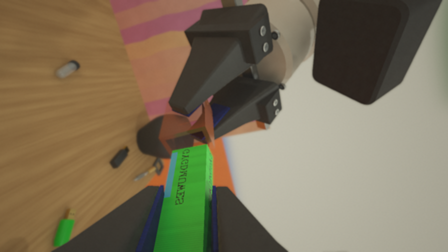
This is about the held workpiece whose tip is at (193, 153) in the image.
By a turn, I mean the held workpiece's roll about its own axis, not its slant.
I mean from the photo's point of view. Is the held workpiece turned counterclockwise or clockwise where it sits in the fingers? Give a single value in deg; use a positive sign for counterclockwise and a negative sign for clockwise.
19
